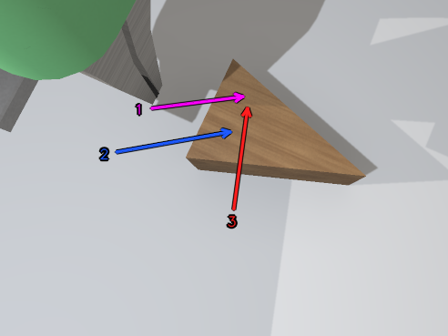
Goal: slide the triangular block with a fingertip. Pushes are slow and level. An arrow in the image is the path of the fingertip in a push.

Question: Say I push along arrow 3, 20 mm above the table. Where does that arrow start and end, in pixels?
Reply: From (233, 209) to (247, 108)

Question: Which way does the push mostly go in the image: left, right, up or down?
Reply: up

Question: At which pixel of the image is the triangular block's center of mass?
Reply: (261, 139)

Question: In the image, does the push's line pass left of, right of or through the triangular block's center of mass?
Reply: Left of it

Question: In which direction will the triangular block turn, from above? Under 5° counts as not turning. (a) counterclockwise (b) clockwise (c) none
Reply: b
